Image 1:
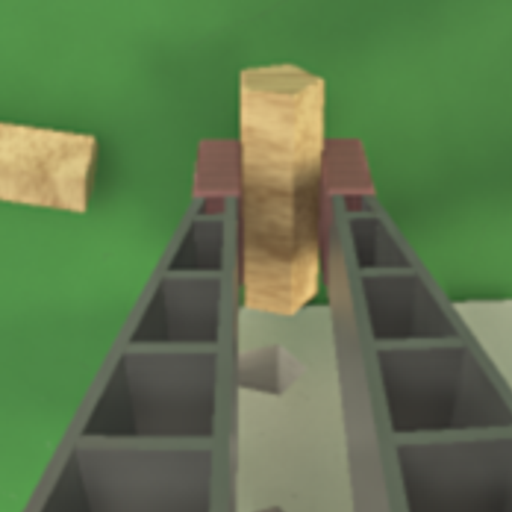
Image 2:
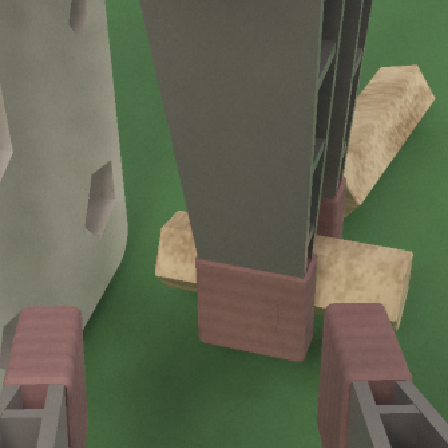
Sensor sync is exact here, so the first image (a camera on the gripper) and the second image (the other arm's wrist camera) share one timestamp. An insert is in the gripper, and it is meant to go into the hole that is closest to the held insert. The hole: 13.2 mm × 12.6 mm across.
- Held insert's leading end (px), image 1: (277, 293)
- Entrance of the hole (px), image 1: (266, 369)
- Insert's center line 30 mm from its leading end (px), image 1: (278, 132)
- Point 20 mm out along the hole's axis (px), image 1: (266, 275)
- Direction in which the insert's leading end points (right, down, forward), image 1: [0.00, 0.86, 0.50]
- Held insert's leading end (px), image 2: (167, 249)
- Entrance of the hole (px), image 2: (100, 200)
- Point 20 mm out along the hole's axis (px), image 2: (218, 221)
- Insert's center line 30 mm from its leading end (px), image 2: (349, 282)
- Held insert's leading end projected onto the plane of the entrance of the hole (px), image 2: (100, 236)
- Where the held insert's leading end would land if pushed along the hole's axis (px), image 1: (277, 346)
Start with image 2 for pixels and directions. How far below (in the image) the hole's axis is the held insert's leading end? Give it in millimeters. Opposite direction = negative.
+5.7
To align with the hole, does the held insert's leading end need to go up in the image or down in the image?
Up
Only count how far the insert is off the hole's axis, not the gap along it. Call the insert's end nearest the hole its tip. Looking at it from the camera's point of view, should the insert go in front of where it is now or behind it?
front
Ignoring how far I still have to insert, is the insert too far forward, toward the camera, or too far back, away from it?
It's too far back.
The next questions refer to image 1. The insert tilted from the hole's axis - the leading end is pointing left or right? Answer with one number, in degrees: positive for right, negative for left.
0
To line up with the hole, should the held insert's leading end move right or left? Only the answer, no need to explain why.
Left
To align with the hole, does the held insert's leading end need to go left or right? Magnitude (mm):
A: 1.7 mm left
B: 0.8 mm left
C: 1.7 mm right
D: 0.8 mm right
A
